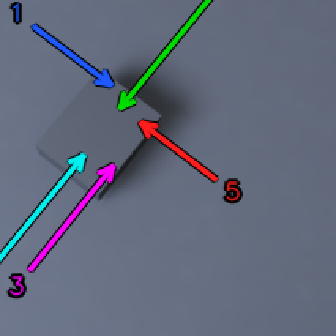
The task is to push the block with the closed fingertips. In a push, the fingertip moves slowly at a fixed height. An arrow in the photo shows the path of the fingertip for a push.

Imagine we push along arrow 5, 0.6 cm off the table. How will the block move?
It slides, and turns counterclockwise by about 45° (seen from above).
